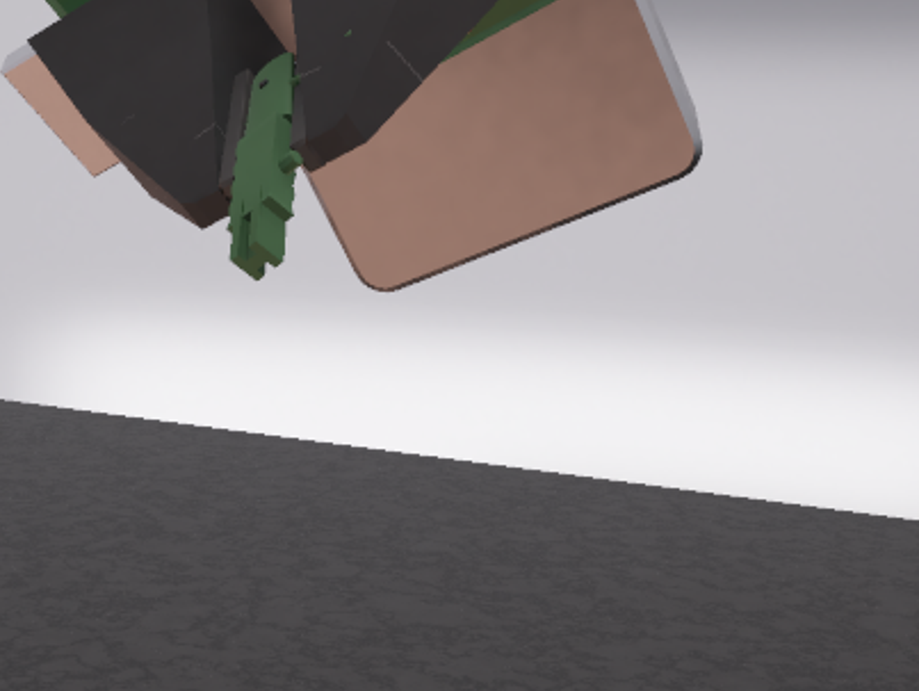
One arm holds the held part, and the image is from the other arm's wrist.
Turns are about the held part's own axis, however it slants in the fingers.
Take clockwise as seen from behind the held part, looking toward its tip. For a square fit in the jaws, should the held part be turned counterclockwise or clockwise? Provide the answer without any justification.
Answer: counterclockwise

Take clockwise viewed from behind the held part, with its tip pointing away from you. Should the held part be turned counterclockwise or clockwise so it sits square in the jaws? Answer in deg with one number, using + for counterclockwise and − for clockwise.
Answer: 11
